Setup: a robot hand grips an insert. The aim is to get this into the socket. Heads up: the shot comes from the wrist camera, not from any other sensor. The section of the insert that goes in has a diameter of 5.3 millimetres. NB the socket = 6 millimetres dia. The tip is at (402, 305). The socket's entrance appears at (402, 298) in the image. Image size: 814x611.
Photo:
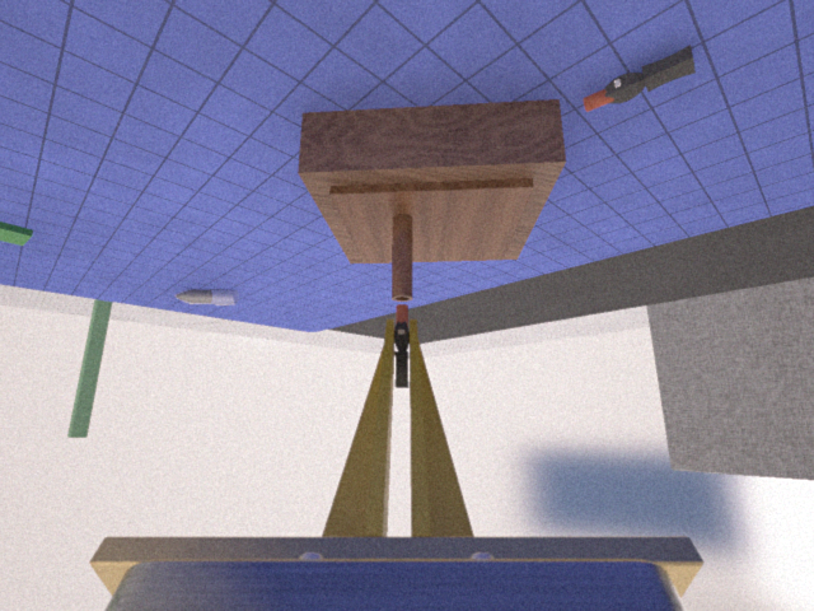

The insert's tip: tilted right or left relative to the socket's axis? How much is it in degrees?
0 degrees
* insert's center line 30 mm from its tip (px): (402, 377)
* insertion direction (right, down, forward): [0.00, -0.97, 0.26]
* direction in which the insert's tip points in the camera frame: [0.00, -0.97, 0.26]
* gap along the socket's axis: 3.0 mm
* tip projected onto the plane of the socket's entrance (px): (402, 298)
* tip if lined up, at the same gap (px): (402, 305)
